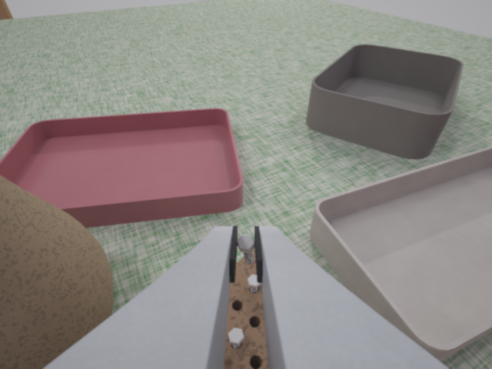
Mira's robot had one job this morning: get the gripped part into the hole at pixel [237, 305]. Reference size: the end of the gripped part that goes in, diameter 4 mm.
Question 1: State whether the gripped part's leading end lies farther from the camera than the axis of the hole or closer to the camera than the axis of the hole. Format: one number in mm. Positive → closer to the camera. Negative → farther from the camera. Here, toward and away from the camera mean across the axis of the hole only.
-3
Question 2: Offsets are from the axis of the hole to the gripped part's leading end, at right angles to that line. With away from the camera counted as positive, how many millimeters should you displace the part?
-3 mm
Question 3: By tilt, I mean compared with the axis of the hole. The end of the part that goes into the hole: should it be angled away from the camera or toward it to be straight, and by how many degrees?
Toward the camera, 15°
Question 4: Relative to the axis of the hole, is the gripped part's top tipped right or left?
left
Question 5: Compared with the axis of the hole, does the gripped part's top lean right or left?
left
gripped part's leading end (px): (249, 259)
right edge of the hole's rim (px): (242, 305)
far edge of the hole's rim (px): (237, 300)
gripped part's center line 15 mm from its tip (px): (246, 246)
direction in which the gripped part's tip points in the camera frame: [0.08, 0.55, 0.83]
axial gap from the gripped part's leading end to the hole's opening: 34 mm
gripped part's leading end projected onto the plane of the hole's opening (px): (248, 298)
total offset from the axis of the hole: 7 mm
